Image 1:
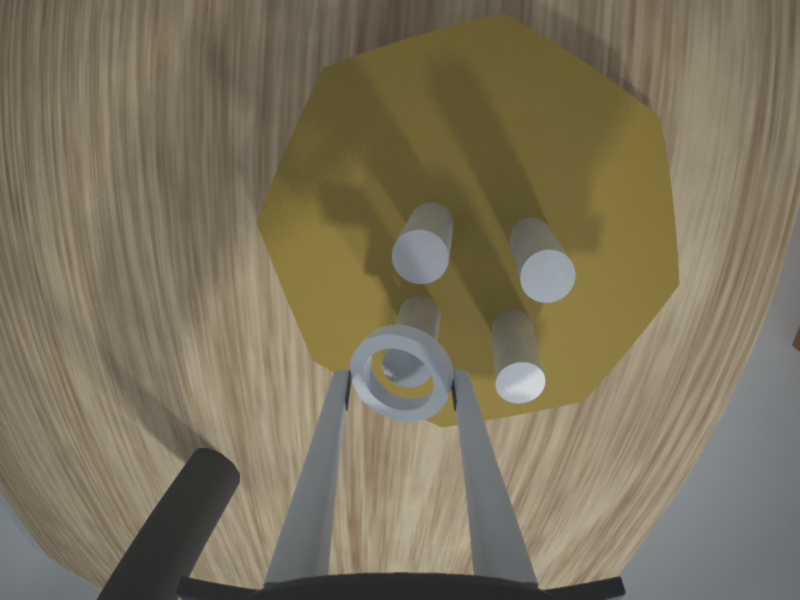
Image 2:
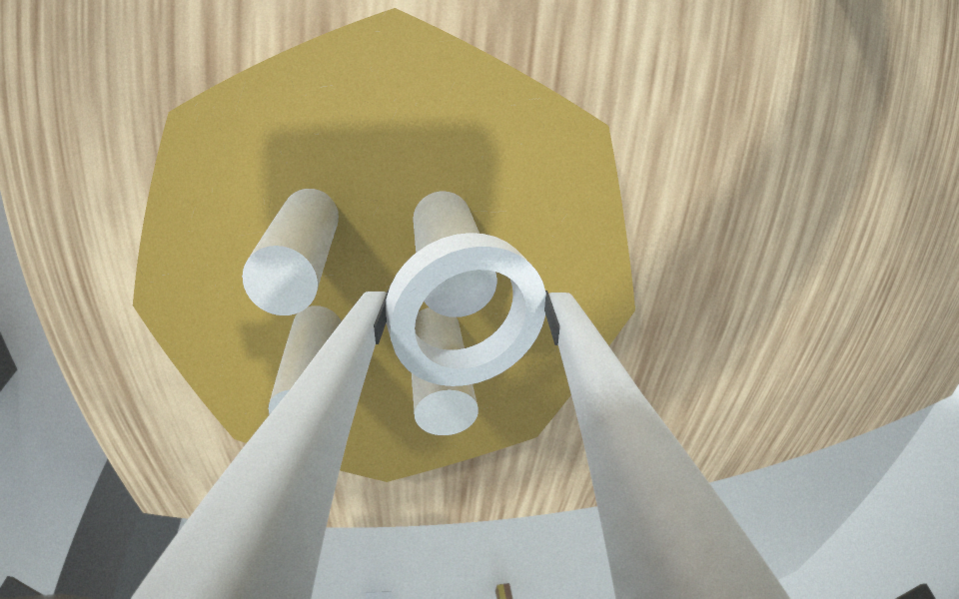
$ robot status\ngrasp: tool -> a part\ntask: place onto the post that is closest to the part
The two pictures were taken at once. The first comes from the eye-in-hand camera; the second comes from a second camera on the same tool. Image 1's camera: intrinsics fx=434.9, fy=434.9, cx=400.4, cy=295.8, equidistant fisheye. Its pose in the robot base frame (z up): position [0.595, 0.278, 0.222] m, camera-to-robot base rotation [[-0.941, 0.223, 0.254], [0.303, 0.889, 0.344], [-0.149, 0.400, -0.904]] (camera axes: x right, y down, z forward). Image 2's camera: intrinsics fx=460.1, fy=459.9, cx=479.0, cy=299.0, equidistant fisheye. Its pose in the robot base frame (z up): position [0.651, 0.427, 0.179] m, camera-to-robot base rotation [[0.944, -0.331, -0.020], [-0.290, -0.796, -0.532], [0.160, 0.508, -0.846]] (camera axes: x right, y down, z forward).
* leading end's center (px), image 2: (461, 304)
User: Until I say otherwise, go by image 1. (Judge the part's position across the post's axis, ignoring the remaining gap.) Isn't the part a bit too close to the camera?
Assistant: Yes
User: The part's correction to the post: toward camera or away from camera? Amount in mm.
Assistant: Away from camera, 3 mm.
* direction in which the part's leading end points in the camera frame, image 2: [-0.32, -0.49, 0.81]
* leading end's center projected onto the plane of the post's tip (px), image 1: (406, 361)
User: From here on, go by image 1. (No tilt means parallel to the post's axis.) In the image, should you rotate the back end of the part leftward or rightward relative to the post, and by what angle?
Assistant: Rightward, 9°
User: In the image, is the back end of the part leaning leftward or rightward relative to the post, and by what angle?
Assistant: Leftward, 9°
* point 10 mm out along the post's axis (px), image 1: (403, 380)
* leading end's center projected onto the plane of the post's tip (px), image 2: (459, 293)
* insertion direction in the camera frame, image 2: [-0.16, -0.51, 0.85]
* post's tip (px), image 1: (406, 366)
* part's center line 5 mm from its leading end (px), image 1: (400, 375)
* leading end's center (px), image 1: (404, 369)
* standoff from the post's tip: 6 mm
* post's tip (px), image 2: (458, 284)
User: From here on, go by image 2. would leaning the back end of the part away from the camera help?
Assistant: no
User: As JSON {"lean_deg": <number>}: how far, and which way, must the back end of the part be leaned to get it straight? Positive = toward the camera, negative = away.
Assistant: {"lean_deg": 2}
